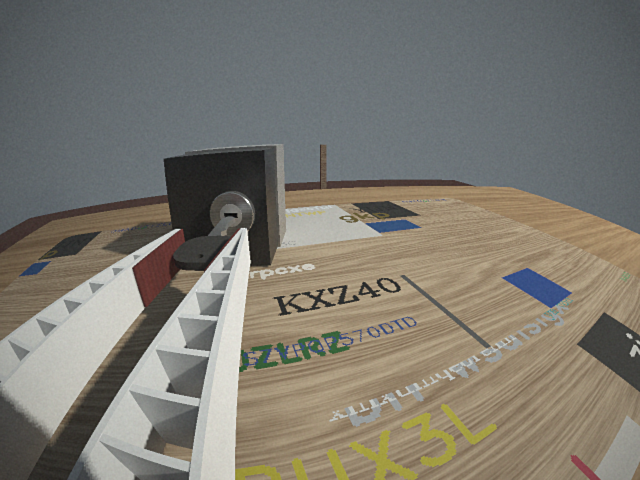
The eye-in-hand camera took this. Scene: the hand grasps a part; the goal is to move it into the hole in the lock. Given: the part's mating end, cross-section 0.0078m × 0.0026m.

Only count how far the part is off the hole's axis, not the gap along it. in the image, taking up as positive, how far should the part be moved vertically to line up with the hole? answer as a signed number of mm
+1.1 mm

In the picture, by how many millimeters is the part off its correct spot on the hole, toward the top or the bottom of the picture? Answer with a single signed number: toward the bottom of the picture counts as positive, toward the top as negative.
+1.1 mm

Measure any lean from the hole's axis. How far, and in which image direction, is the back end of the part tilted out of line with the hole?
3° to the right

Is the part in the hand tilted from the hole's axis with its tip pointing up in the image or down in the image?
Up

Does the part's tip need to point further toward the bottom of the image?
Yes

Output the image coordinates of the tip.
(230, 218)

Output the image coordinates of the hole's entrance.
(230, 215)

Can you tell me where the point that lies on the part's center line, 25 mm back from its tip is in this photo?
(217, 235)

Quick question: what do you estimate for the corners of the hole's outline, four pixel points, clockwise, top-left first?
(223, 213), (237, 212), (237, 217), (224, 218)

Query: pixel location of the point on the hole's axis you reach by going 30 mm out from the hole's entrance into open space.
(212, 232)

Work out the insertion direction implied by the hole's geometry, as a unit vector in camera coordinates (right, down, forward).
[0.00, -0.36, 0.93]

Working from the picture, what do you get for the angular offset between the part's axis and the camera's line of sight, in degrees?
24

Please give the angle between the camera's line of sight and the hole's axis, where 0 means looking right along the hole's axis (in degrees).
24

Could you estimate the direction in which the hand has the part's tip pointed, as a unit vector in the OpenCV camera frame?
[-0.05, -0.40, 0.92]

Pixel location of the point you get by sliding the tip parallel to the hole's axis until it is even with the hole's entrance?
(231, 217)

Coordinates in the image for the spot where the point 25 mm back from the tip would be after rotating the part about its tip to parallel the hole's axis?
(215, 233)
